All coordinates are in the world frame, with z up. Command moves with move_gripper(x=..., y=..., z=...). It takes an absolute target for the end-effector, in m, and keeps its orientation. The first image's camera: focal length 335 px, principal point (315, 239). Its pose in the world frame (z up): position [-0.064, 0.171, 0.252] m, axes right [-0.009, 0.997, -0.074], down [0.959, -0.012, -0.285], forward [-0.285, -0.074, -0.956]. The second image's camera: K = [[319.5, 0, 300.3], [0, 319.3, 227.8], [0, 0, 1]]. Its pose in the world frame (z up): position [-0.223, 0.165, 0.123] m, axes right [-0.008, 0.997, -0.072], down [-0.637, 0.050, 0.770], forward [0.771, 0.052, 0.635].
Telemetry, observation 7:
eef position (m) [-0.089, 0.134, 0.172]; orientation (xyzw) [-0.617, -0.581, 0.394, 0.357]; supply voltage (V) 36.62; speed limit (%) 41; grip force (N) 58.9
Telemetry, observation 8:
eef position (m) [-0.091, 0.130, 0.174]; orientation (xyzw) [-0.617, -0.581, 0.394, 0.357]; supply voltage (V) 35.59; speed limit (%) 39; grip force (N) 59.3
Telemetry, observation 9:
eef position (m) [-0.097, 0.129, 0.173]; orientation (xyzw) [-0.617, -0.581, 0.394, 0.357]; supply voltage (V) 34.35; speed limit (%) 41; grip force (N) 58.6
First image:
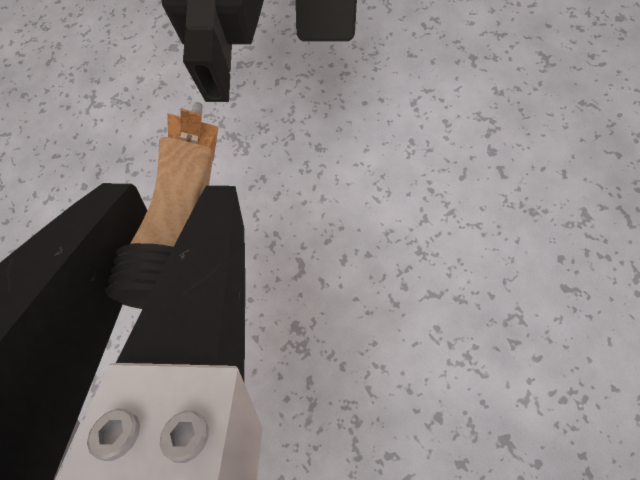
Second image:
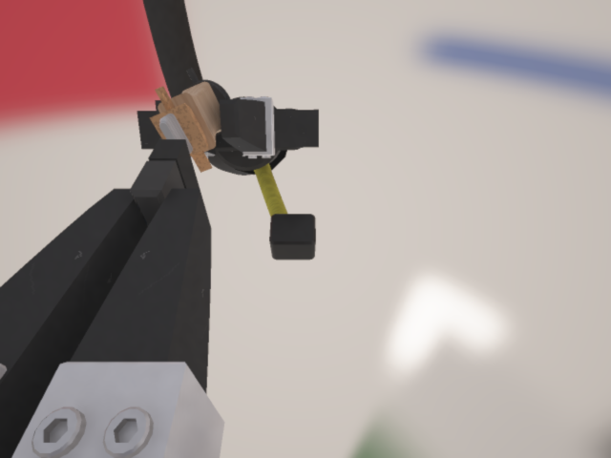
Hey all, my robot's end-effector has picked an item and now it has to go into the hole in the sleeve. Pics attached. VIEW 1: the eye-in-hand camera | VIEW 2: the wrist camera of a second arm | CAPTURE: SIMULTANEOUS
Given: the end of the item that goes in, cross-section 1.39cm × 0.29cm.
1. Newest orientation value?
[-0.617, -0.581, 0.394, 0.357]

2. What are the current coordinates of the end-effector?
[-0.097, 0.129, 0.173]

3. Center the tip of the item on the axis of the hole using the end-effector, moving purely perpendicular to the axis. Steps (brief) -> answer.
Now at [-0.097, 0.129, 0.173]
Move by [0.000, 0.004, 0.004]
x: -0.097 + 0.000 = -0.097
y: 0.129 + 0.004 = 0.133
z: 0.173 + 0.004 = 0.177
Final answer: move_gripper(x=-0.097, y=0.133, z=0.177)
